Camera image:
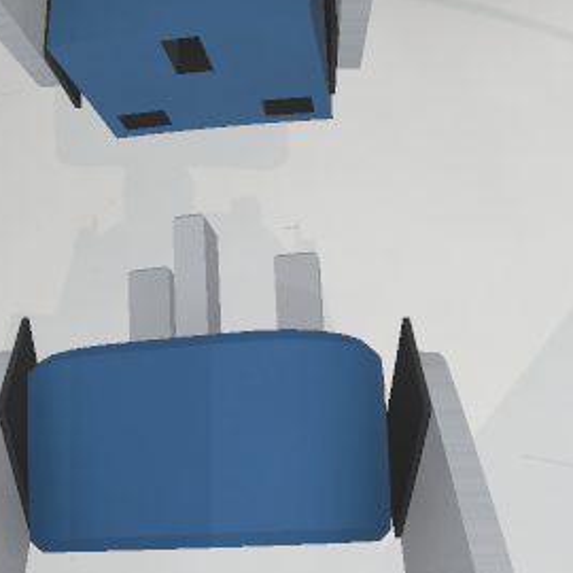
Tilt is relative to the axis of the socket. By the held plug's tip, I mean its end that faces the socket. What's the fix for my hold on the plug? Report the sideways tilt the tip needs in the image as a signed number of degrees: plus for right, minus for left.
2.3°

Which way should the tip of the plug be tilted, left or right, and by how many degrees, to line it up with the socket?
Right, 2.3 degrees

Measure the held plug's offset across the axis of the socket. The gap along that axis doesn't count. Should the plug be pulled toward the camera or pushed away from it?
pulled

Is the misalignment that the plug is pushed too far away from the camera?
Yes

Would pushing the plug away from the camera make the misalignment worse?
Yes

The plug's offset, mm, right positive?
1.3 mm

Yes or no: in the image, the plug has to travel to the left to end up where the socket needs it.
Yes
